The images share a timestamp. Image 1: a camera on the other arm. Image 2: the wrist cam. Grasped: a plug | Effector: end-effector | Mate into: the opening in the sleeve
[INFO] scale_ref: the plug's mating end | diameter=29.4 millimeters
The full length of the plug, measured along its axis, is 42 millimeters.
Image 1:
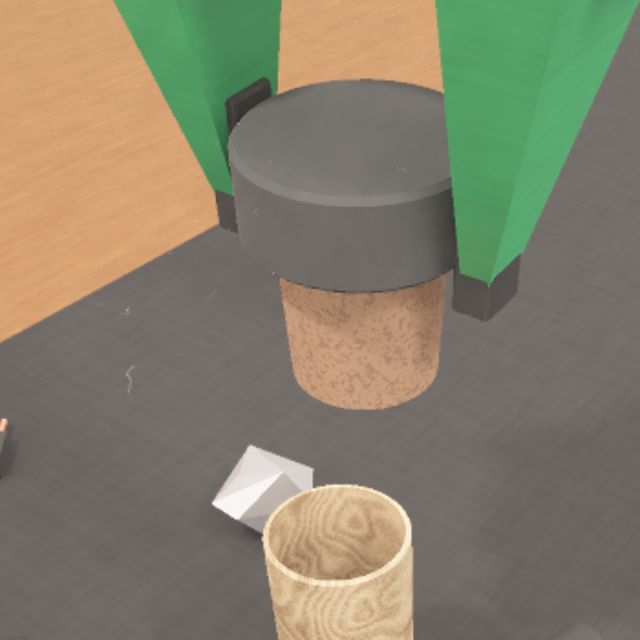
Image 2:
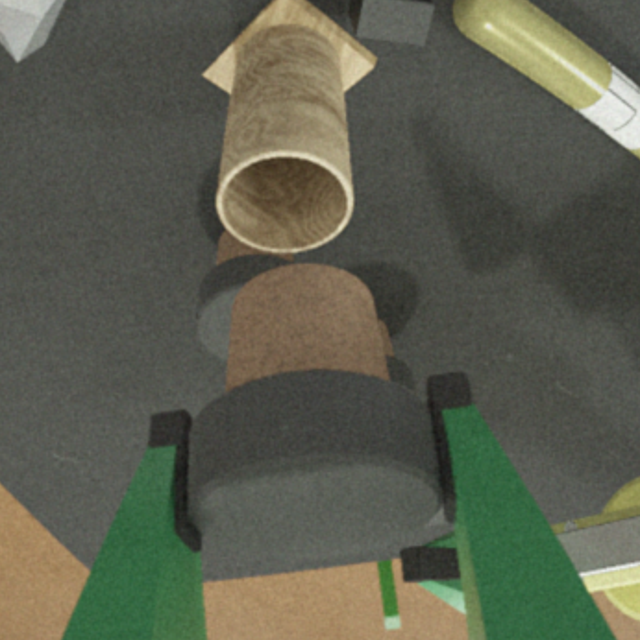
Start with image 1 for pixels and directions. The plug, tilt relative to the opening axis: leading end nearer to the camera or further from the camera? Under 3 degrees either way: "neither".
neither
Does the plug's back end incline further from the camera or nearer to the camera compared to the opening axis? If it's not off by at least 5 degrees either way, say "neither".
neither
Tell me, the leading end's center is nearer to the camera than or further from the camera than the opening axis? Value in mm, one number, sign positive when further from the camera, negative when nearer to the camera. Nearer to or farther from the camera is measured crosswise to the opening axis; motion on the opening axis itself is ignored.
2.0
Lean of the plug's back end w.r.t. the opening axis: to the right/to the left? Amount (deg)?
1 degree right
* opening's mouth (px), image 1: [337, 531]
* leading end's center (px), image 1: [365, 364]
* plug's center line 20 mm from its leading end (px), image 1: [362, 266]
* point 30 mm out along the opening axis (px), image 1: [327, 417]
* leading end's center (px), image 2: [302, 312]
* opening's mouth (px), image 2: [284, 205]
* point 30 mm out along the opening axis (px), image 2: [283, 299]
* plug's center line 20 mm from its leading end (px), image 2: [308, 400]
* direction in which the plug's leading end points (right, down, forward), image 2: [-0.07, -0.87, 0.48]
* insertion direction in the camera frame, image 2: [-0.03, -0.87, 0.49]
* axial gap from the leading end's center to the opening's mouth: 39.9 mm
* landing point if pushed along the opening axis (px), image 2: [301, 182]
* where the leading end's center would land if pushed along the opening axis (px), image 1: [373, 523]
